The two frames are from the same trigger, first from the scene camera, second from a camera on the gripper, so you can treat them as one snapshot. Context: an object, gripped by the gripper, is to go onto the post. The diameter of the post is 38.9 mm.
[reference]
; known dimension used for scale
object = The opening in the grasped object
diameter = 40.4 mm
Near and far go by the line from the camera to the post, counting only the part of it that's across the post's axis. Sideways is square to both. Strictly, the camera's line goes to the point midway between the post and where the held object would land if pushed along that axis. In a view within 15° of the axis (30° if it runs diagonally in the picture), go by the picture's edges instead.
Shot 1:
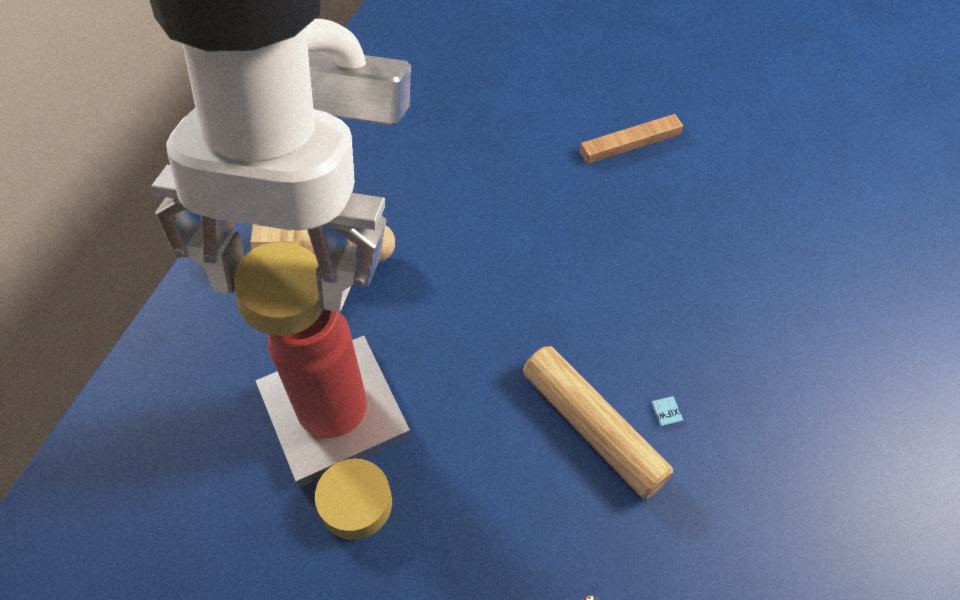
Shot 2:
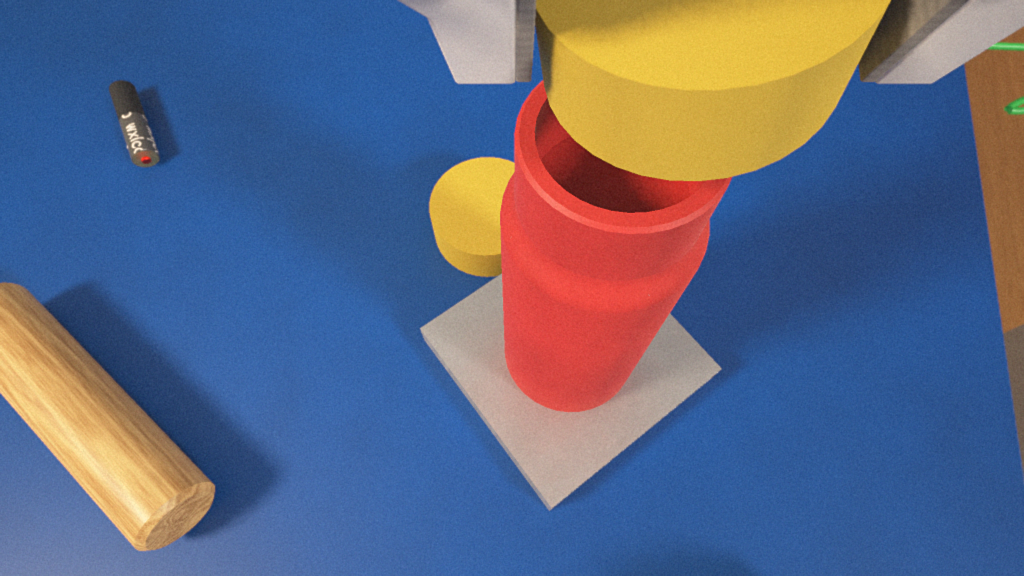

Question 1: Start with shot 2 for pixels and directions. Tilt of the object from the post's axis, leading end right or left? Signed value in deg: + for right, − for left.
8
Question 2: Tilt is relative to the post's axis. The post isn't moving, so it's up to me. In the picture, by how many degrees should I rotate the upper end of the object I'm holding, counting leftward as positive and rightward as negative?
-8°
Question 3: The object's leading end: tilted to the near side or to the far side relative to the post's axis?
far side
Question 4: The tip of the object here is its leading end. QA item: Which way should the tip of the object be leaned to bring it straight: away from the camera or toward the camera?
The tip should be leaned 4° toward the camera.
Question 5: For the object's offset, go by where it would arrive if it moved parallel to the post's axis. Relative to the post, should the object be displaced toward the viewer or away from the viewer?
Toward the viewer
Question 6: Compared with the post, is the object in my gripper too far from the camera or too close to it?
It's too far from the camera.
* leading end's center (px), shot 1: [281, 297]
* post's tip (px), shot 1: [300, 312]
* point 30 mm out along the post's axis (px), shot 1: [290, 282]
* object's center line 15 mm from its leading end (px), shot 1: [280, 282]
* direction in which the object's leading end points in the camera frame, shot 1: [-0.16, 0.52, 0.84]
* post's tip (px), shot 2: [625, 134]
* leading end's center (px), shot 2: [687, 58]
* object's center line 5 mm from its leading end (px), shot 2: [691, 32]
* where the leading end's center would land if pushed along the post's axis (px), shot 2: [663, 127]
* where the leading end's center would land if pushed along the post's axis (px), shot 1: [287, 313]
